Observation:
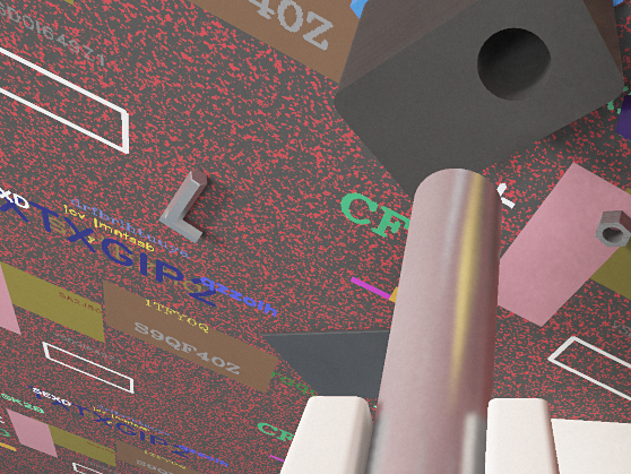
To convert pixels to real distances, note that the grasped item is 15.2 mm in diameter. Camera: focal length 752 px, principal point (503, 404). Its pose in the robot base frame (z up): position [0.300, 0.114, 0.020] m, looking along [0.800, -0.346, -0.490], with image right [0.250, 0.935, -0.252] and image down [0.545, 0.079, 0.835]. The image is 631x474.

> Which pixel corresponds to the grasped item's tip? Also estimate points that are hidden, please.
(458, 202)

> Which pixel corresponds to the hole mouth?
(514, 65)

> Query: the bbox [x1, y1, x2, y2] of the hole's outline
[477, 28, 551, 100]

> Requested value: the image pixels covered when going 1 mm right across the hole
4.3

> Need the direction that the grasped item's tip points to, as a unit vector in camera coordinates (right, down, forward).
[0.03, -0.78, 0.63]

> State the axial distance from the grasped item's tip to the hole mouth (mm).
63.8

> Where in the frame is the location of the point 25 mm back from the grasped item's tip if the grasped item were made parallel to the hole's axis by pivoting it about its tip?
(448, 303)

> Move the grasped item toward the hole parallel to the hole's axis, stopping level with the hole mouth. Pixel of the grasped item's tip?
(477, 28)

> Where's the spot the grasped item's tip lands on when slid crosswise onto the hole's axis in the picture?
(507, 242)

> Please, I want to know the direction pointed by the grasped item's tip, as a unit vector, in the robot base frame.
[0.09, -0.25, -0.96]

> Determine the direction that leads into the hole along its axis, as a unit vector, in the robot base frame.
[0.08, -0.25, -0.96]

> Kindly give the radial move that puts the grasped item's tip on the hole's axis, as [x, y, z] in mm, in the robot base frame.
[10.2, 6.0, -0.7]

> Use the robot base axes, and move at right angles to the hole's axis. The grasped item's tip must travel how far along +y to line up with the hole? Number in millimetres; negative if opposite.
6.0

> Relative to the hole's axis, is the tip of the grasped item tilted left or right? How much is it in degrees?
0°

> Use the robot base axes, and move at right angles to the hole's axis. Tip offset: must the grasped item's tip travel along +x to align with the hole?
yes

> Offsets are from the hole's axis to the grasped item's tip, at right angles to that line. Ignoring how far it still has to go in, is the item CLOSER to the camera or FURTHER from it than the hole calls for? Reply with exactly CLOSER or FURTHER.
CLOSER

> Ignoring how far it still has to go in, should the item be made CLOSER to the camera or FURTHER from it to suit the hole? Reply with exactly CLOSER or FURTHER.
FURTHER
